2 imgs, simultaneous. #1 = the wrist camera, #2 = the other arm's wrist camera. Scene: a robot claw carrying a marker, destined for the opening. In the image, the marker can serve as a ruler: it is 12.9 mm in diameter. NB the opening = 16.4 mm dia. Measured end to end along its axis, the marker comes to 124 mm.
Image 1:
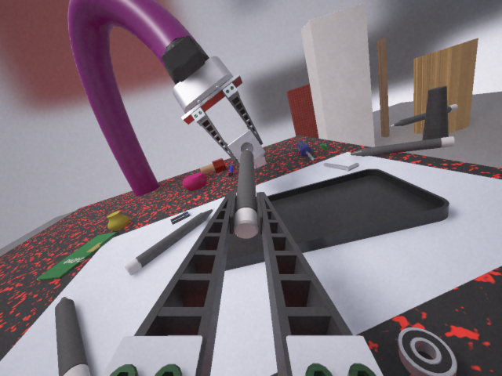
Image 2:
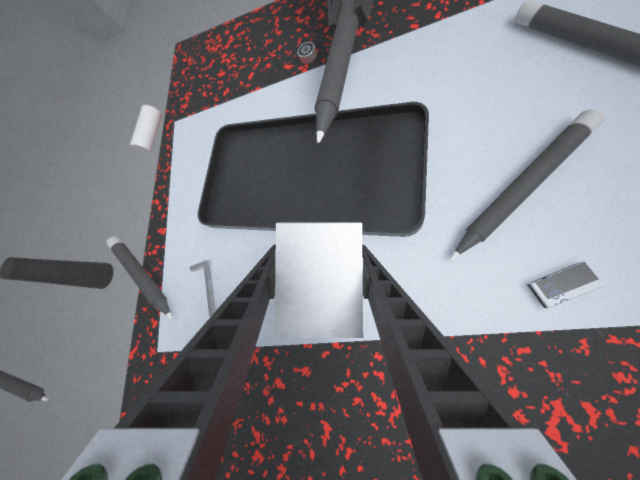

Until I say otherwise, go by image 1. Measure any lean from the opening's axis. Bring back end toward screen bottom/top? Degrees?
Toward screen top, 19°

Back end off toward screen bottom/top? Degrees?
Toward screen bottom, 19°

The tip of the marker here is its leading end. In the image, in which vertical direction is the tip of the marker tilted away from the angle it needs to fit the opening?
Up
